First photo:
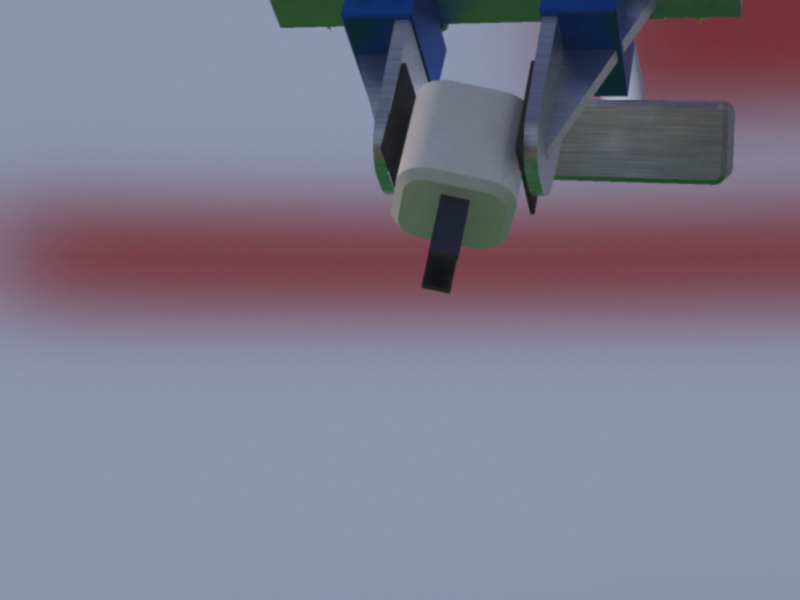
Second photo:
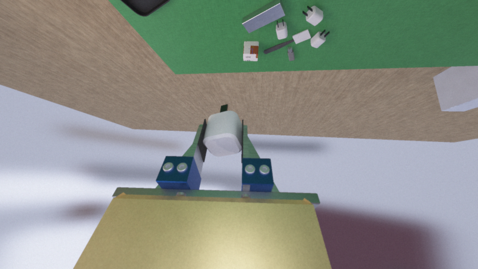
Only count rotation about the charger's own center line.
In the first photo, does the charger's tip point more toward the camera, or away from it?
toward
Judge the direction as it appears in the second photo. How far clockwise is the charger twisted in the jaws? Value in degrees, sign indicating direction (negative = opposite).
-18
